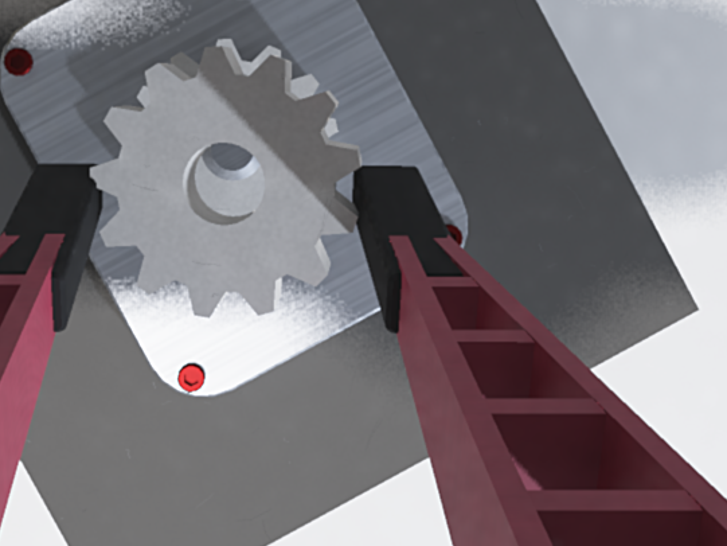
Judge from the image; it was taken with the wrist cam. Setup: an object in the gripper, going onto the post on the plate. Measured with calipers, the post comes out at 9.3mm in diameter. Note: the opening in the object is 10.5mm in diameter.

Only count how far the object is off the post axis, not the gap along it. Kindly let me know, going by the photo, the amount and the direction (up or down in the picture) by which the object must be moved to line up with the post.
Up, 3.4 mm

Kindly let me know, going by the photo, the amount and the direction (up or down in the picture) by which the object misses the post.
Down, 3.4 mm

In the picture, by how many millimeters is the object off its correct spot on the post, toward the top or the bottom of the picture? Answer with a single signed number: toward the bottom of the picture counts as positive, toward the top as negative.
+3.4 mm

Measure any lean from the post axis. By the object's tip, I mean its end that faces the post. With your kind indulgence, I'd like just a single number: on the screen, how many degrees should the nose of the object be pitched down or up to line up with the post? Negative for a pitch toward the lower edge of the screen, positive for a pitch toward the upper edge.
-2°

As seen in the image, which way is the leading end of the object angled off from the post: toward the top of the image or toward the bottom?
top

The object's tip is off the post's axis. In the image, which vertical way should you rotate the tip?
Down

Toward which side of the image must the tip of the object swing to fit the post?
Left
